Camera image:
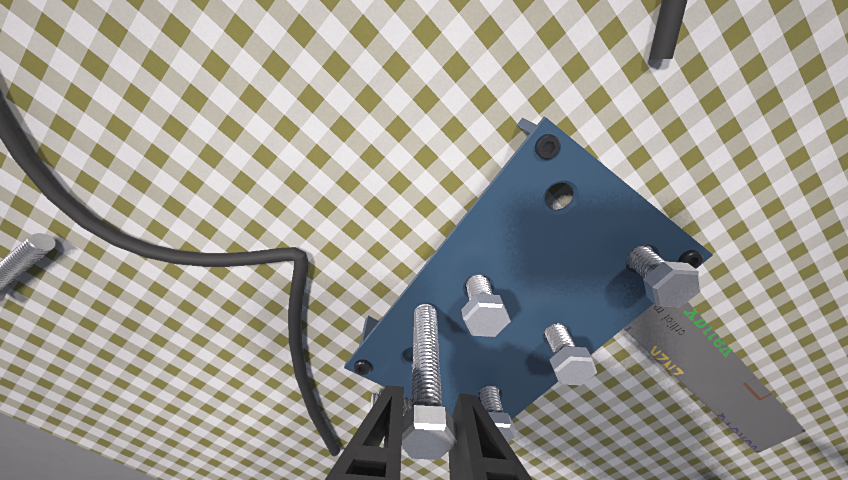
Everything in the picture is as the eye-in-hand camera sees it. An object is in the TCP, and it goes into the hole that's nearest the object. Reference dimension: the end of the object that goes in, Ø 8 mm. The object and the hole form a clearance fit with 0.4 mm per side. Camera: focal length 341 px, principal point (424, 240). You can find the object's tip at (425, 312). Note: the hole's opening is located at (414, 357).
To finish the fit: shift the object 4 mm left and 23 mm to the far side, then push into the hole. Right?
Yes. It's already straight, so go ahead.
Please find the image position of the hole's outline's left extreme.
(402, 357)
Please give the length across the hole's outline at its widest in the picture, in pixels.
23
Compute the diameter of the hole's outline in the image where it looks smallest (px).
17
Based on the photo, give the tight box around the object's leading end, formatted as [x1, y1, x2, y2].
[414, 303, 436, 321]
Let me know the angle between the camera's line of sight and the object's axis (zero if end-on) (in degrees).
39
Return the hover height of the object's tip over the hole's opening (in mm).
2
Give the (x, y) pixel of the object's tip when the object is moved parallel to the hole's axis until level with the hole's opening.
(425, 309)
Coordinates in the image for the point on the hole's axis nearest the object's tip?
(414, 360)
